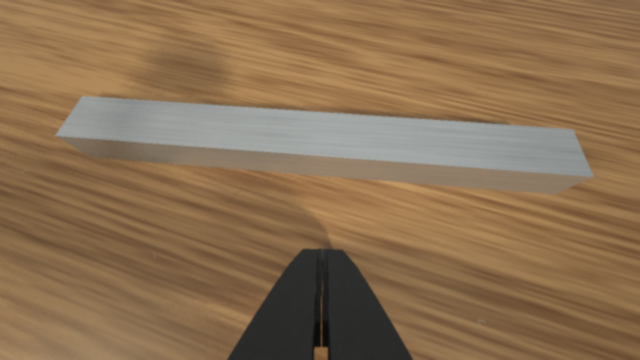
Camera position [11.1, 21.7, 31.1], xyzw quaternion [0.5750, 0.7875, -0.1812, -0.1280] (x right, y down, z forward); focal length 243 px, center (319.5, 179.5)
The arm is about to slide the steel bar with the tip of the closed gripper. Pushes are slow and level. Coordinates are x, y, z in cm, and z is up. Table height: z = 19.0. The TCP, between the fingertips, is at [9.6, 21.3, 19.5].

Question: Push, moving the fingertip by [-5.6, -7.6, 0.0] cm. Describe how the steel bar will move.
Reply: It slides, and turns clockwise by about 10° (seen from above).
